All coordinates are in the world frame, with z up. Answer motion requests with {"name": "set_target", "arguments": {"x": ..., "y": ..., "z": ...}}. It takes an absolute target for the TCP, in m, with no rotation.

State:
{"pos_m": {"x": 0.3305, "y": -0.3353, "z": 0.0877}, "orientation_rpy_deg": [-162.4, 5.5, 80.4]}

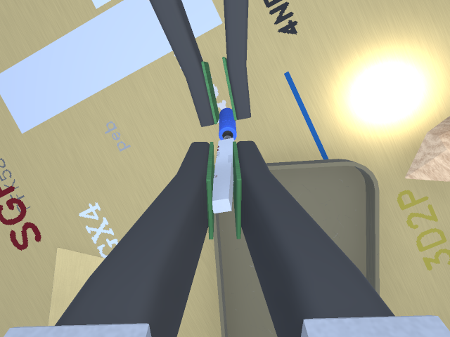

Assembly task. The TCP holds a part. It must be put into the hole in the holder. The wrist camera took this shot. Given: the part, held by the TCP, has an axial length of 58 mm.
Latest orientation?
[-162.4, 5.5, 80.4]
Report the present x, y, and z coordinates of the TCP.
{"x": 0.3305, "y": -0.3353, "z": 0.0877}
